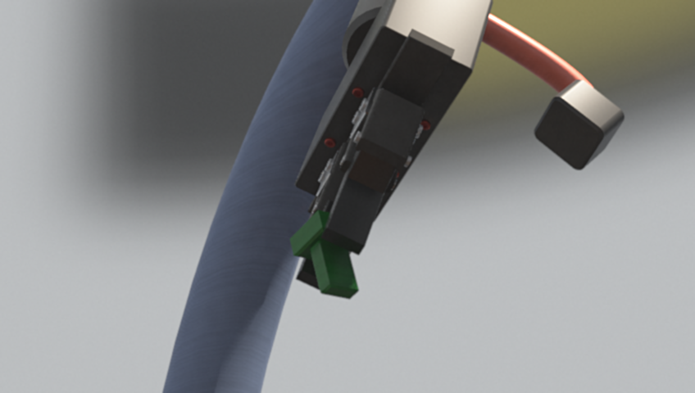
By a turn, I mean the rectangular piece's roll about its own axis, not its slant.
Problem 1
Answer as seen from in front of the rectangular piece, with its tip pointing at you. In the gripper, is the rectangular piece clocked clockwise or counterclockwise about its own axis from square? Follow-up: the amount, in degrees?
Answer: clockwise, 14 deg
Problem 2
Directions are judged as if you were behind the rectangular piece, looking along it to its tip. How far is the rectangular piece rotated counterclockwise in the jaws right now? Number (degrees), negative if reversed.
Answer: +14
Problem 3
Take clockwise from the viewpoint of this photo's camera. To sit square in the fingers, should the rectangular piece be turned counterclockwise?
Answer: yes
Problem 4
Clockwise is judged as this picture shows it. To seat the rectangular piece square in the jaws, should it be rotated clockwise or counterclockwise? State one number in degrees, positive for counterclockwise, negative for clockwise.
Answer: +14
